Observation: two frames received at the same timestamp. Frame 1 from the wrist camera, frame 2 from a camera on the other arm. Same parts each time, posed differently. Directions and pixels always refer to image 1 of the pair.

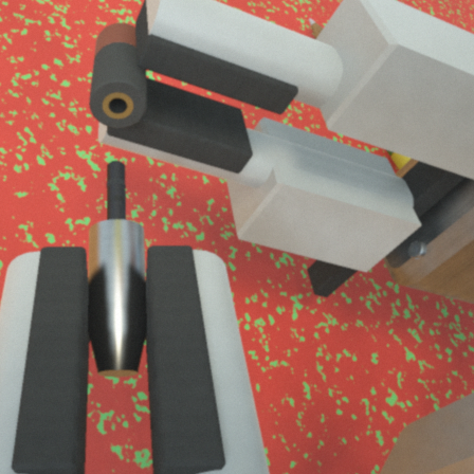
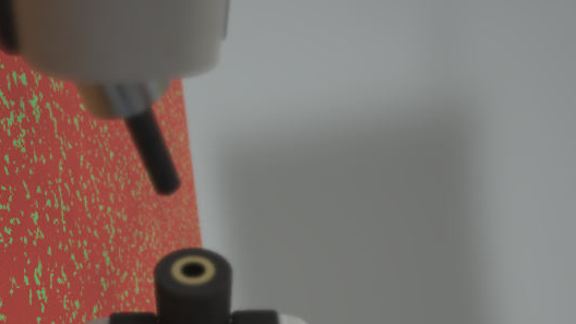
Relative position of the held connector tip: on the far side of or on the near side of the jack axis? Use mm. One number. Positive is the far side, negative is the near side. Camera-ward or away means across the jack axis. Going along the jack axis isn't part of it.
3.1

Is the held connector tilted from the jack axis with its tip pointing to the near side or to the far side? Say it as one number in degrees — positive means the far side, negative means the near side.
-18

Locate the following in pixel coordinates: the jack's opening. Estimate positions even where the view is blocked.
(117, 105)

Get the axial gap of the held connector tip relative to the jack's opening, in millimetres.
14.4

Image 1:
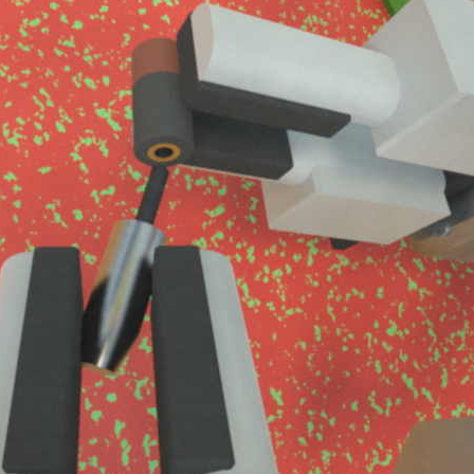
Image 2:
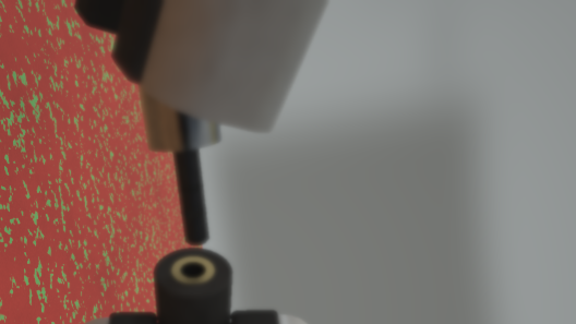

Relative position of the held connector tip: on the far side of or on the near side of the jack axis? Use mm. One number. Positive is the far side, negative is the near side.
-1.1

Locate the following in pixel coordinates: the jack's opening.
(163, 152)

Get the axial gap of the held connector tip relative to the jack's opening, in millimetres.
4.2

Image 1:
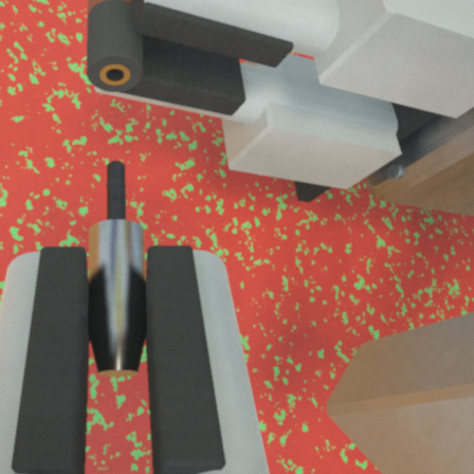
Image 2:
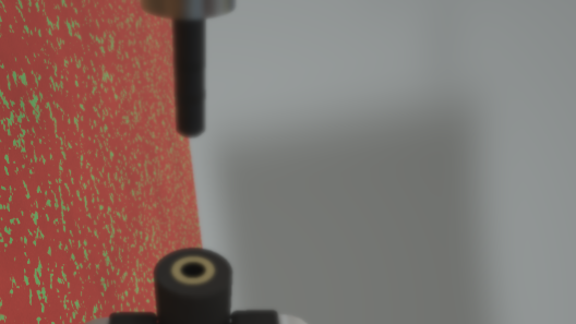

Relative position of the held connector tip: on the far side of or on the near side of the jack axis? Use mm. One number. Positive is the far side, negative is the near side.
0.0

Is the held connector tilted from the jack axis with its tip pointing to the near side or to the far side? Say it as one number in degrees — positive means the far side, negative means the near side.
0

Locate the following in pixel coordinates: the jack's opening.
(115, 74)

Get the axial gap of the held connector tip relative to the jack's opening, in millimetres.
21.5

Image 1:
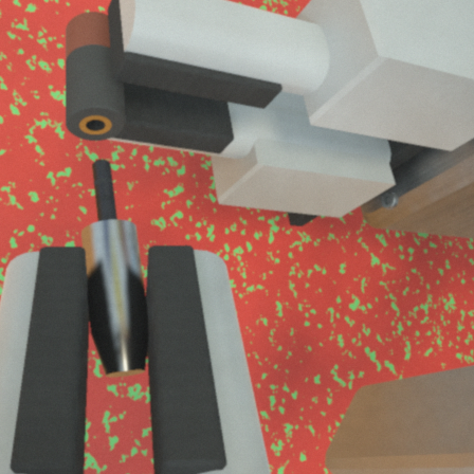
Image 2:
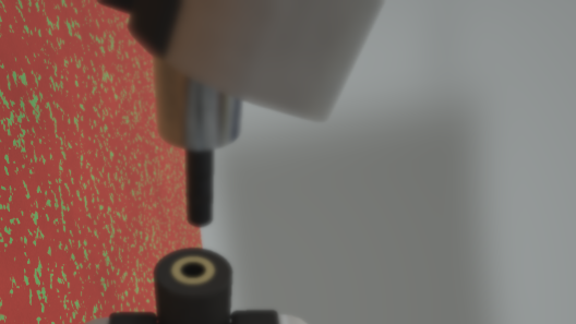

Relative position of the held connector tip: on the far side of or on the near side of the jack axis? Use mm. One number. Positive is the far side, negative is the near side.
-0.8

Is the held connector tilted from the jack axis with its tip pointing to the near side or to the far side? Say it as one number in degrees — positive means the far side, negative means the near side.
-1

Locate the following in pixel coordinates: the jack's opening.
(95, 125)

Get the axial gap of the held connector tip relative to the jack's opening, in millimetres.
9.0

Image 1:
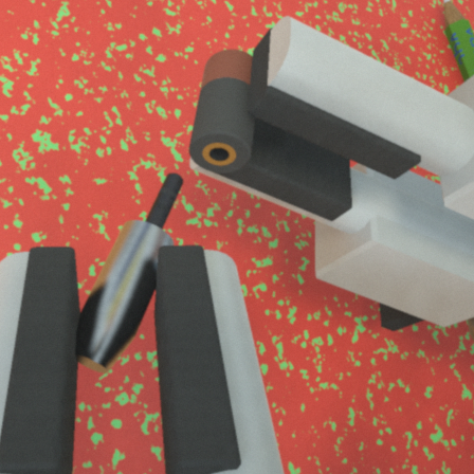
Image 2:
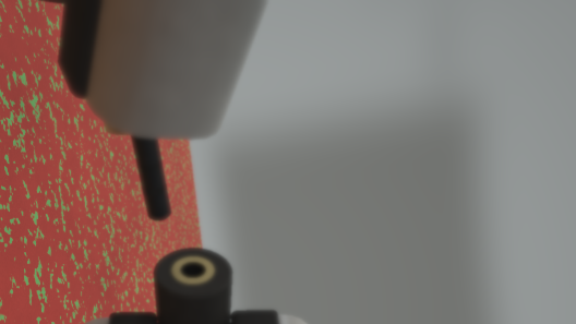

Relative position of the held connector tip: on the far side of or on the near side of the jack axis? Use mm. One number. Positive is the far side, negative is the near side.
2.2

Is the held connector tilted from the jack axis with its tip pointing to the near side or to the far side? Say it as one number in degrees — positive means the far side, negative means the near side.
-4

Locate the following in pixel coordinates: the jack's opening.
(219, 154)

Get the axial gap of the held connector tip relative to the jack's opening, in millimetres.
5.4
